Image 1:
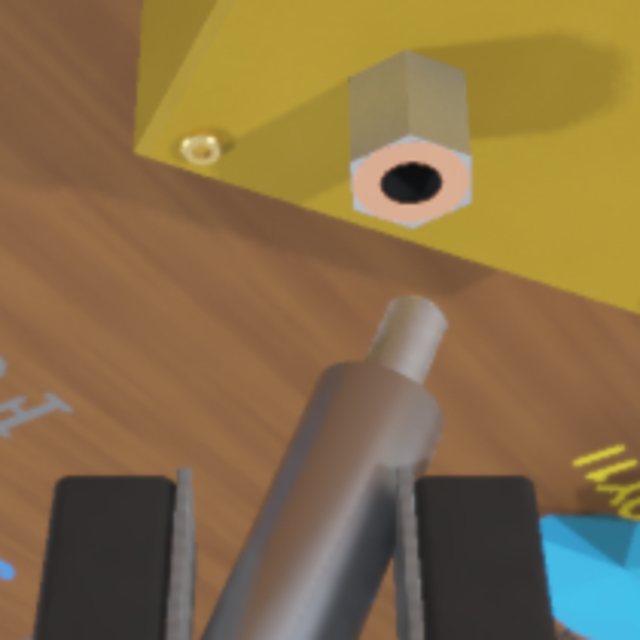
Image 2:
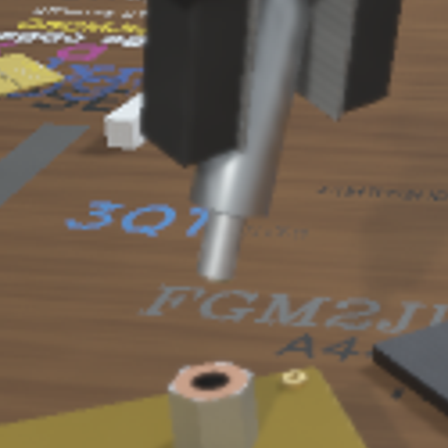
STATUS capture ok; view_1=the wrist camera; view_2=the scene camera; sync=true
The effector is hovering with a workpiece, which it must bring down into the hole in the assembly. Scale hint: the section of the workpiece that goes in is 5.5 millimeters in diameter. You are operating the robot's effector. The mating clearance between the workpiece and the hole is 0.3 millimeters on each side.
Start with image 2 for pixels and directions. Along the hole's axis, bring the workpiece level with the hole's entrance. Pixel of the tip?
[224, 388]
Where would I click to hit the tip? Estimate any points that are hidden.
[213, 280]
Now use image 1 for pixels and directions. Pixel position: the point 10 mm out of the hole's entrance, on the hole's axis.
[415, 264]
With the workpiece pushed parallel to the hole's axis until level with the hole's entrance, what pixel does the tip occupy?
[412, 159]
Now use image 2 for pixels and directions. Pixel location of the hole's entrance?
[210, 381]
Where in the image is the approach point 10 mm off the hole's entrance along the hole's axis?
[204, 322]
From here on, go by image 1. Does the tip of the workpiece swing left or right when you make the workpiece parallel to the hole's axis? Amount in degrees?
21° left
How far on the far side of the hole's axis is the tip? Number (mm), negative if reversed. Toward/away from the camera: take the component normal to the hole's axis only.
-3.3
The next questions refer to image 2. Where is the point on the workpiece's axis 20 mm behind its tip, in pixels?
[241, 146]
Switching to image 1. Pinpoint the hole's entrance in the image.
[411, 183]
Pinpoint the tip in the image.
[420, 310]
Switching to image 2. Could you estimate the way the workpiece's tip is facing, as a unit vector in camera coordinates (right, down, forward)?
[-0.22, 0.96, 0.19]
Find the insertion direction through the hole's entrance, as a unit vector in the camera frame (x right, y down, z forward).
[0.03, 0.90, 0.44]
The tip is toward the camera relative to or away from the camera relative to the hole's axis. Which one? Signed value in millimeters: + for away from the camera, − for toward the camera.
-2.7
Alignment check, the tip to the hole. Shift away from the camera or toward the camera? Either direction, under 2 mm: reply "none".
away
